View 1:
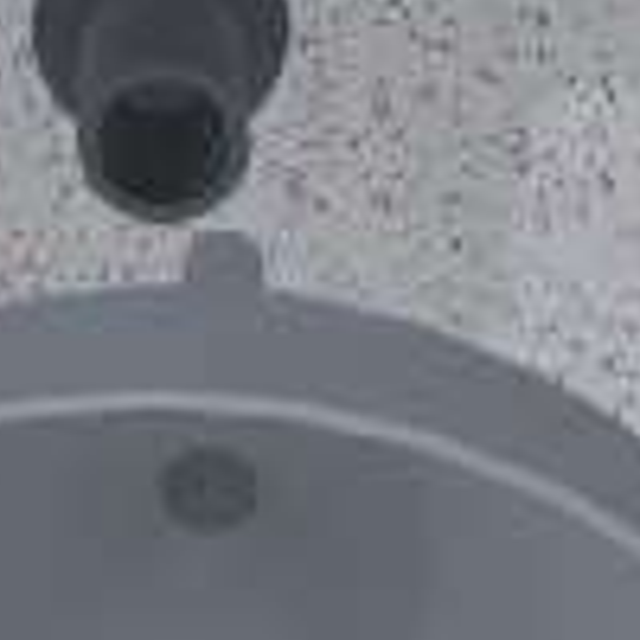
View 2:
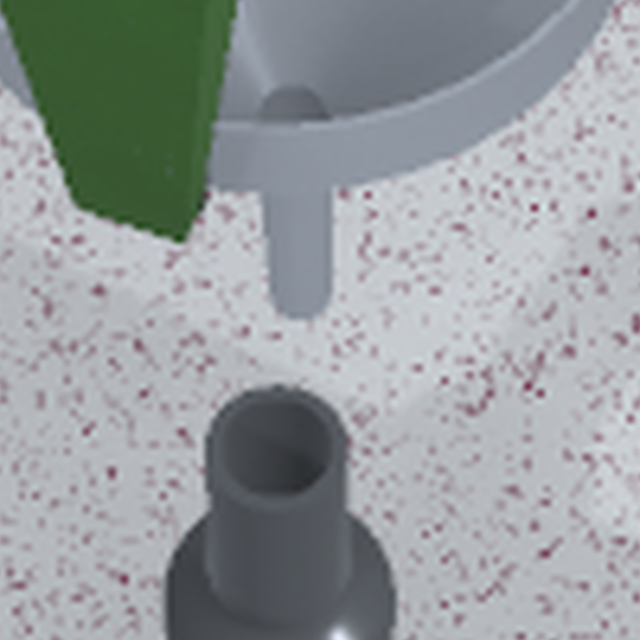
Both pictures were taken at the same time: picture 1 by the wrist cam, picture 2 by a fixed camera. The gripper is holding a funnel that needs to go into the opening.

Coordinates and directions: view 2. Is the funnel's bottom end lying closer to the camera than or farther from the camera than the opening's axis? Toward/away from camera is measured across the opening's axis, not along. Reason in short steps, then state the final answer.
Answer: View 2: tip at (300, 294), opening at (276, 447)
View 1: tip at (223, 266), opening at (163, 143)
Let g be the gap along the axis, d the offset away from view 2's camera, and s the offset to the right in view 2
s ≈ 2.7 mm
In view 2 it looks 15.5 mm out along the axis: 0.51 g + 0.86 d = 15.5
In view 1 it looks 4.4 mm across the axis (right is positive): 0.94 d + 0.35 s = 4.4
Solving: g = 24.2 mm, d = 3.7 mm
=> Farther
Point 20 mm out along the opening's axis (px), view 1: (166, 232)
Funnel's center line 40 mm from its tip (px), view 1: (207, 529)
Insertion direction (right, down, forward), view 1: [0.06, -0.35, 0.94]
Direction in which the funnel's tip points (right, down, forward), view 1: [0.11, -0.35, 0.93]
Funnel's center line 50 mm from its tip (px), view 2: (288, 29)
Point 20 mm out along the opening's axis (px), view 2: (275, 346)
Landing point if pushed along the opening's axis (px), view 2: (301, 417)
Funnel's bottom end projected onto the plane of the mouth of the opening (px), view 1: (213, 154)
